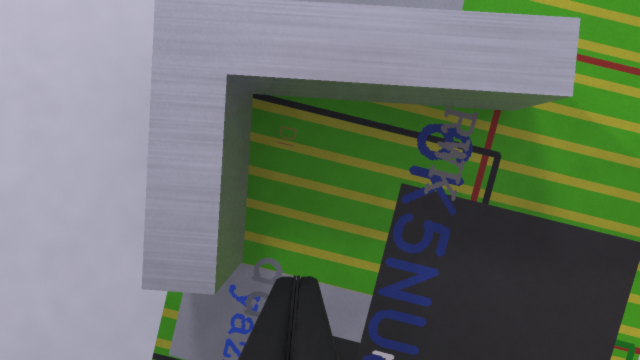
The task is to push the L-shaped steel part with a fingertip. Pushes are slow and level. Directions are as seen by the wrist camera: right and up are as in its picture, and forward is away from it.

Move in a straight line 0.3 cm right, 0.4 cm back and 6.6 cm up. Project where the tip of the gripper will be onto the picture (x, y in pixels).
(305, 38)

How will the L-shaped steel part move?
It slides along with almost no turn.

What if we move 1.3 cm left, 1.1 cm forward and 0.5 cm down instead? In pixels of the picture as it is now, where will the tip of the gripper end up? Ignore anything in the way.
(256, 291)

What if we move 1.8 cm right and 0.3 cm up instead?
(363, 270)

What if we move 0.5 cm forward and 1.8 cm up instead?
(297, 215)

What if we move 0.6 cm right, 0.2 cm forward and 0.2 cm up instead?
(320, 271)
